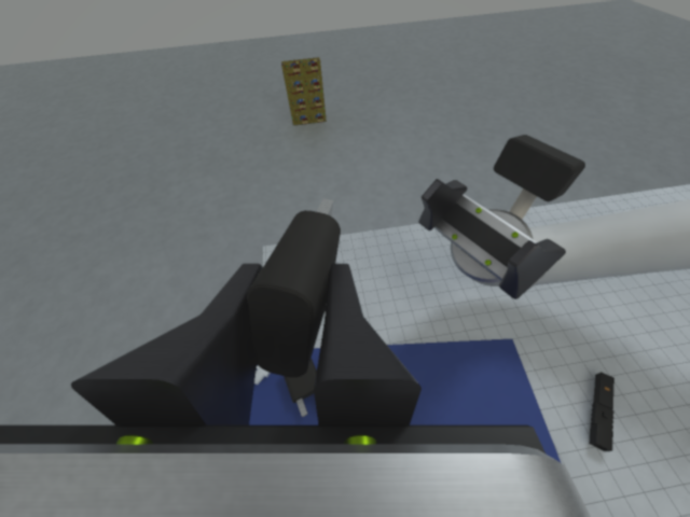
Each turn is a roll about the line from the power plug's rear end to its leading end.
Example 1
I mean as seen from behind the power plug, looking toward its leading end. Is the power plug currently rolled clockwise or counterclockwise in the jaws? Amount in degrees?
clockwise, 8 degrees
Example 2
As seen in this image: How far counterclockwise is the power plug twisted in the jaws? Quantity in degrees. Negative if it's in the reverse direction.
-8
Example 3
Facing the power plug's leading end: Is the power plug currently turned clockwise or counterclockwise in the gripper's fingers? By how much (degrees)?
counterclockwise, 8 degrees
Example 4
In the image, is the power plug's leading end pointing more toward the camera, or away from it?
away
